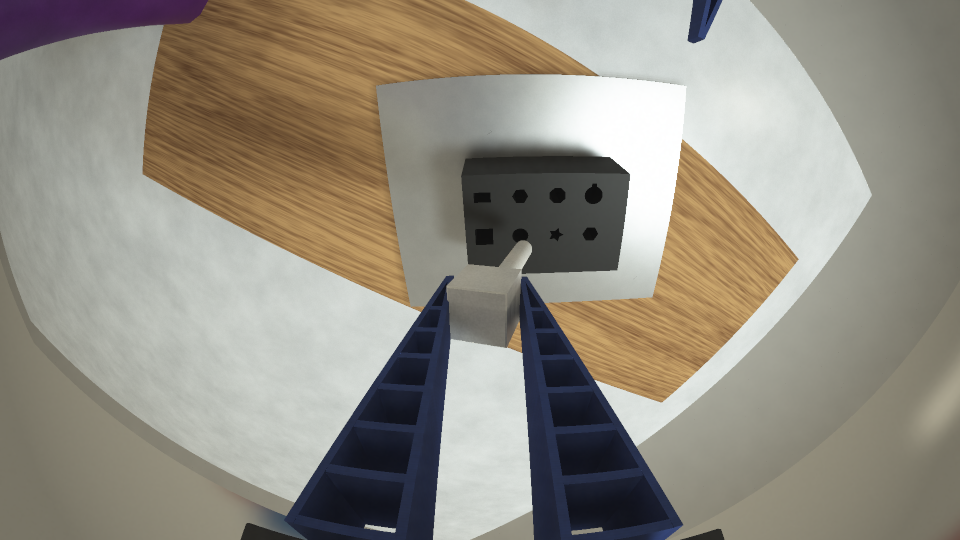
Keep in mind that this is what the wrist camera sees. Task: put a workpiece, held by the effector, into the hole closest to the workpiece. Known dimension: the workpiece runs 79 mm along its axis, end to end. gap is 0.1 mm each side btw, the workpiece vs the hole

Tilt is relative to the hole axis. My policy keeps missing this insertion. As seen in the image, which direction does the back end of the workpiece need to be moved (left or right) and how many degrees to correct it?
Right, 14 degrees

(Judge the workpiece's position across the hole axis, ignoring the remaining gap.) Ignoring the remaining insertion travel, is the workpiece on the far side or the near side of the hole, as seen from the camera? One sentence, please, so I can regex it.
It is on the near side.

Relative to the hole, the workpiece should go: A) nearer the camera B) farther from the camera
B

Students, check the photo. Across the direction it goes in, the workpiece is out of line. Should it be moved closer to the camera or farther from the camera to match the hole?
Farther

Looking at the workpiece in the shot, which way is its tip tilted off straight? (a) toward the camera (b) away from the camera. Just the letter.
b

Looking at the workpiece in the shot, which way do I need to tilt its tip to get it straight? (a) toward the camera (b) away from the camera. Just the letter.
a
